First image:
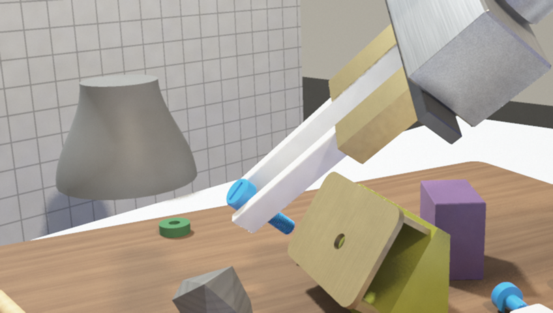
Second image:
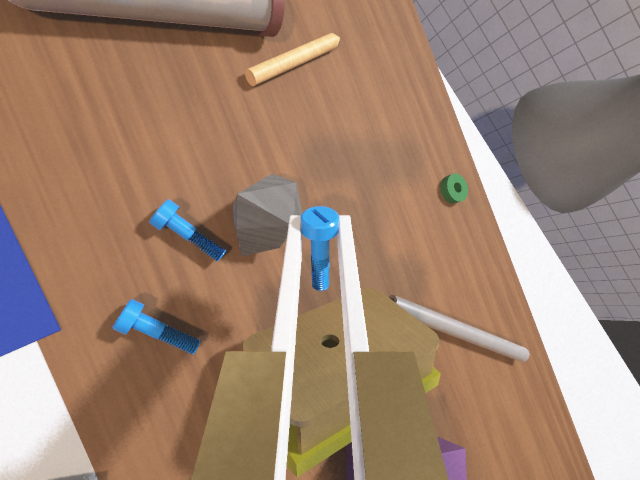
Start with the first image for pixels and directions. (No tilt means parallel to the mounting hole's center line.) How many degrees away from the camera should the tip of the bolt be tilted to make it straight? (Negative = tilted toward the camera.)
-7°
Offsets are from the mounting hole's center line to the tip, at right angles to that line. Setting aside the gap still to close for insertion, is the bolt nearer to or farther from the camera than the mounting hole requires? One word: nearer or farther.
nearer
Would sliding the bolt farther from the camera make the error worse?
No
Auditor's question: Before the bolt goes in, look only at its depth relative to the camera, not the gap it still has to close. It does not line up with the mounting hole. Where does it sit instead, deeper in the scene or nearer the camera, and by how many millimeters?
Nearer the camera, 1.7 mm
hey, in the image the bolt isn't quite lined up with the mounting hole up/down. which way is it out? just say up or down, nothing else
down
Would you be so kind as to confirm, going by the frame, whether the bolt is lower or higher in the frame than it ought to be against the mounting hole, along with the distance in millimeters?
Lower, 5.1 mm
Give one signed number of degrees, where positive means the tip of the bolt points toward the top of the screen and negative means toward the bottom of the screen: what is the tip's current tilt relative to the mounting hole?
-7
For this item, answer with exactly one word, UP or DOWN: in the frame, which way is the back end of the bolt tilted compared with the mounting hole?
UP
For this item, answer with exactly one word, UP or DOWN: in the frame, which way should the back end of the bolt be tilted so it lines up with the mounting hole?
DOWN
